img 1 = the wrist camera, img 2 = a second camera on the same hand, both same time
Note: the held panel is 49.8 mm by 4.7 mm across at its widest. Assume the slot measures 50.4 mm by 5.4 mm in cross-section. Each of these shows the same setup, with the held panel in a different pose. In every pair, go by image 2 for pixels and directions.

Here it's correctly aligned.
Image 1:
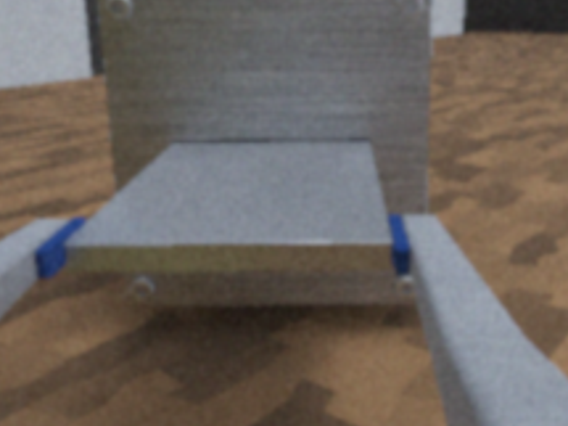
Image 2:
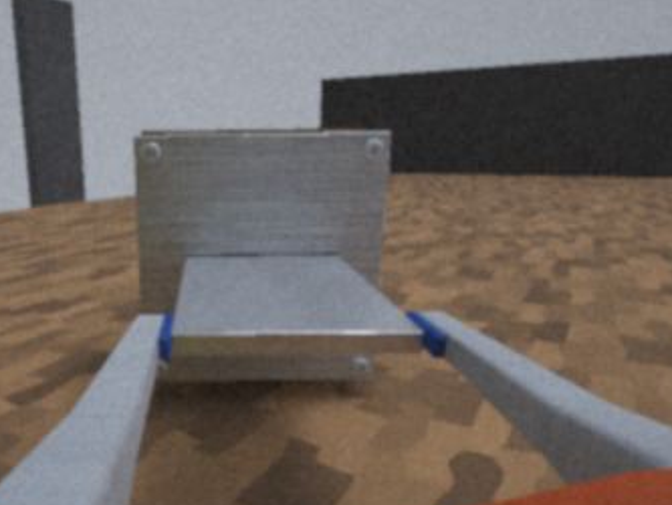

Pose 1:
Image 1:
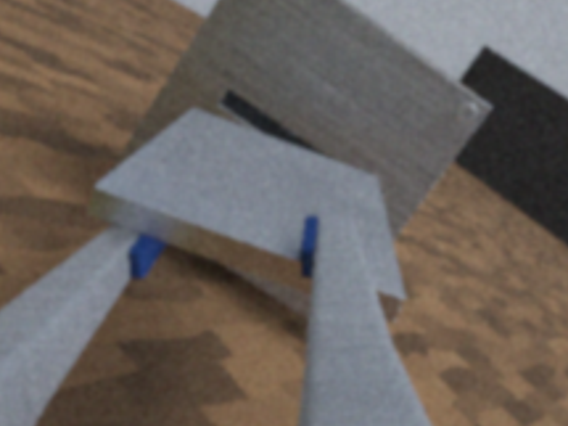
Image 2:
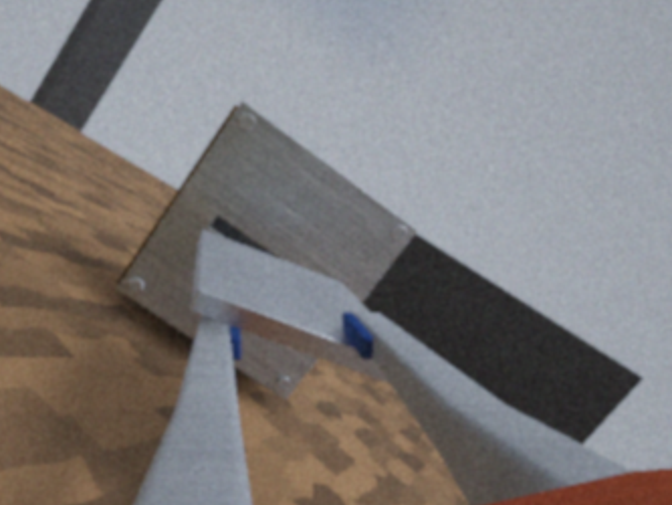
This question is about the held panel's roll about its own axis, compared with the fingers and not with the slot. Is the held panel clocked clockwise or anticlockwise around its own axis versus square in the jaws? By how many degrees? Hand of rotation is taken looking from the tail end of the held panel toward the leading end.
clockwise, 22 degrees

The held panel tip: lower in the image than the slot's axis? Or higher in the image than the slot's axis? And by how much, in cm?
higher, 0.29 cm

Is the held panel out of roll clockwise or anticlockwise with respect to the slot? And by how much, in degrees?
anticlockwise, 14 degrees
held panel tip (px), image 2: (270, 262)
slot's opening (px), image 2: (267, 259)
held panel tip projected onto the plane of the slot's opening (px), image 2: (262, 251)

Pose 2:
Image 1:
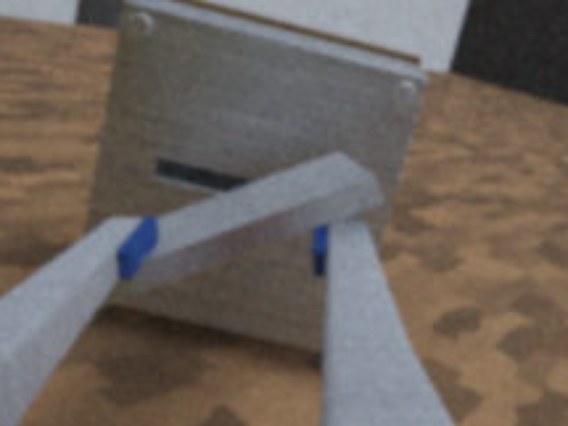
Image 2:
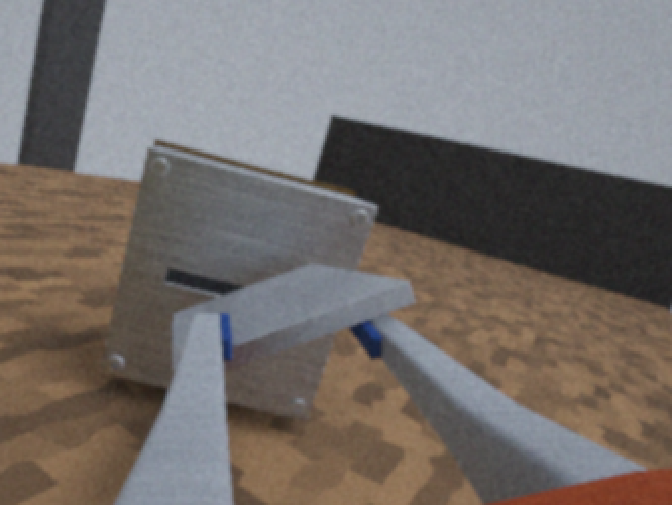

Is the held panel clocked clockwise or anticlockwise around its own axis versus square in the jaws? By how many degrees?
anticlockwise, 19 degrees

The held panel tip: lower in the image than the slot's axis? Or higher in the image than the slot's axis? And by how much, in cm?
higher, 0.21 cm

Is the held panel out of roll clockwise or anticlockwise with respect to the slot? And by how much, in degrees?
anticlockwise, 34 degrees
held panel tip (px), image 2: (244, 295)
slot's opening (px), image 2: (234, 291)
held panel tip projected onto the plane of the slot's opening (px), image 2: (242, 286)

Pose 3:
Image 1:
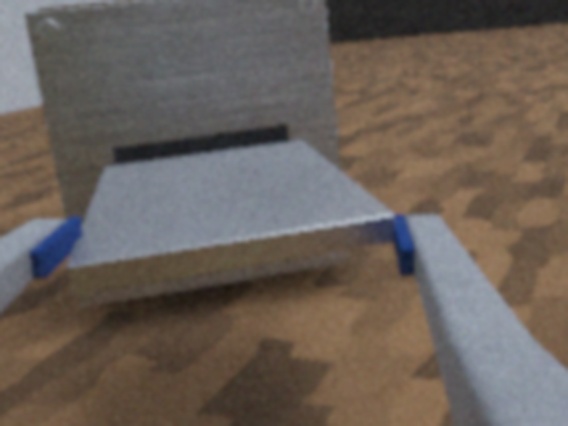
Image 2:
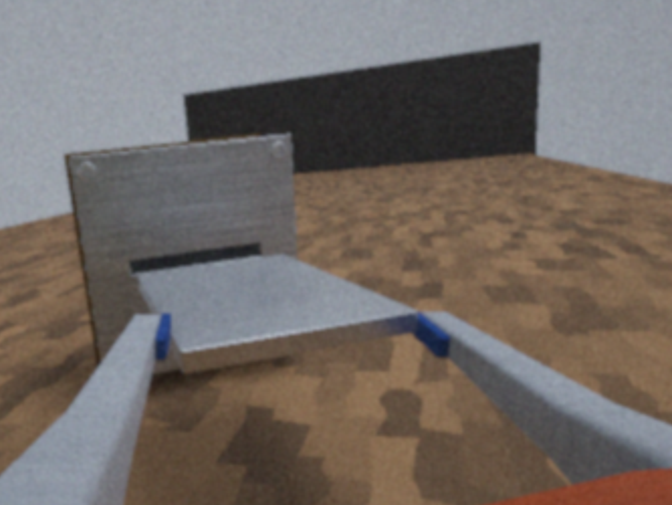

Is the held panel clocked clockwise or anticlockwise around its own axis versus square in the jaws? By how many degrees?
anticlockwise, 5 degrees

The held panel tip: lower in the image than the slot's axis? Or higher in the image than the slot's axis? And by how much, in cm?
lower, 0.02 cm

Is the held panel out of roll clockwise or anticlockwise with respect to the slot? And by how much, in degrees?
0 degrees
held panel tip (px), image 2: (212, 271)
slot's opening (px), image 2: (197, 258)
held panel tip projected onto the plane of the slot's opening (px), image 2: (196, 259)

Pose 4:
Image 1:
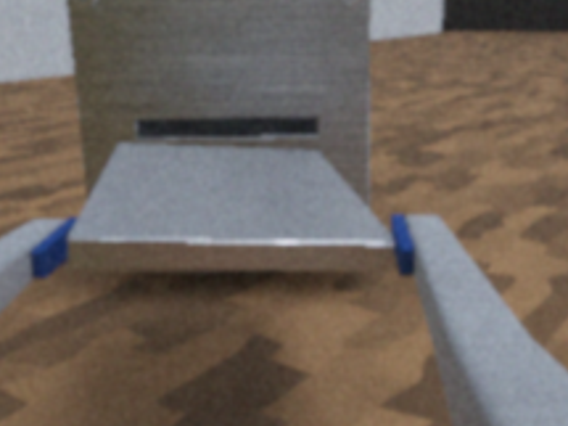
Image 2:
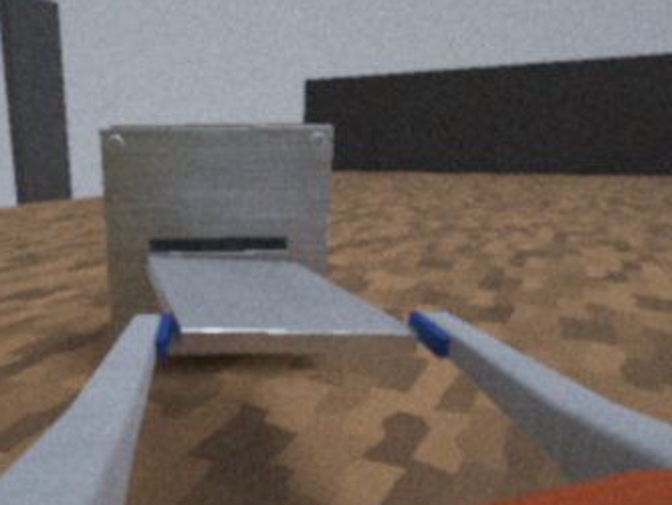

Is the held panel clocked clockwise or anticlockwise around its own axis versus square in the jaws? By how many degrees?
clockwise, 5 degrees

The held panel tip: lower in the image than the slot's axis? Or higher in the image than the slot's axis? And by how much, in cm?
lower, 0.35 cm

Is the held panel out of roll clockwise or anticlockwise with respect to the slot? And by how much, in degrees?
clockwise, 5 degrees
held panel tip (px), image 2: (222, 266)
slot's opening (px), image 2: (218, 245)
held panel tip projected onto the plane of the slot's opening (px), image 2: (220, 254)

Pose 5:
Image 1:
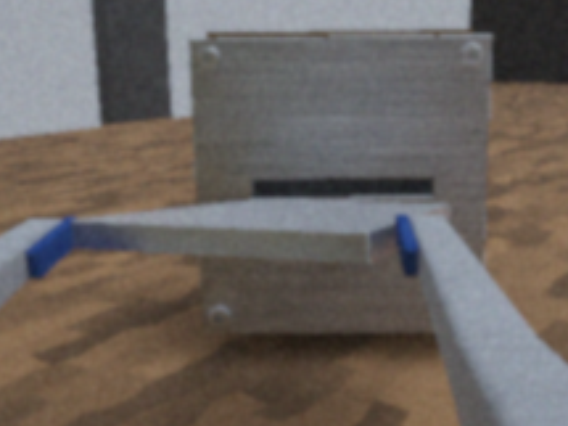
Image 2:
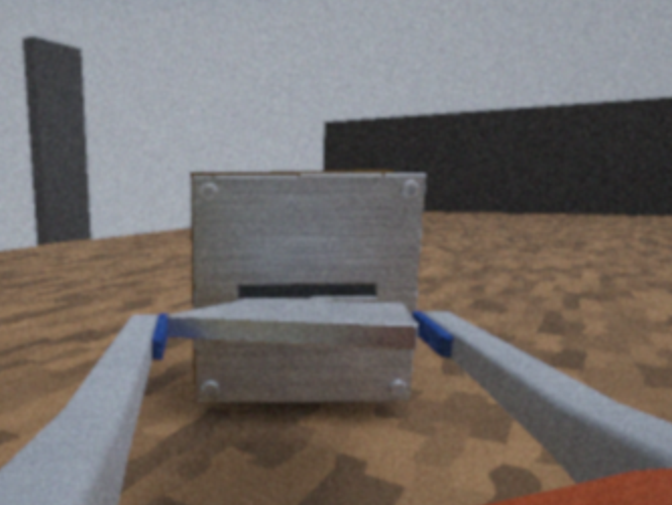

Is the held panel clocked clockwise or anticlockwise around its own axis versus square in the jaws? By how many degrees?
clockwise, 1 degree

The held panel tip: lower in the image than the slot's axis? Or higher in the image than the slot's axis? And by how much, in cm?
lower, 0.21 cm

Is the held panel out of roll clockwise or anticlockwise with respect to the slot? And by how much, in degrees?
0 degrees
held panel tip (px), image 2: (323, 308)
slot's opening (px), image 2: (307, 291)
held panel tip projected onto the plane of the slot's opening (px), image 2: (312, 297)
